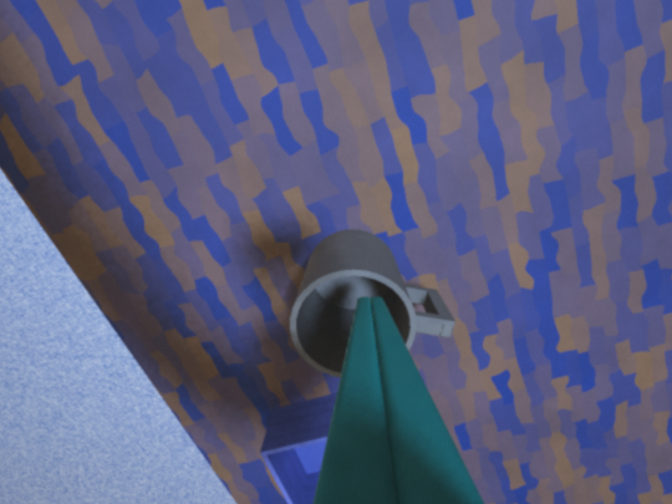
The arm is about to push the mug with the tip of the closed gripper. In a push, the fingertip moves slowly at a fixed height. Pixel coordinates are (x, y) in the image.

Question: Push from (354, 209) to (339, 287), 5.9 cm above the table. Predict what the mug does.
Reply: It slides, and turns counterclockwise by about 10° (seen from above).
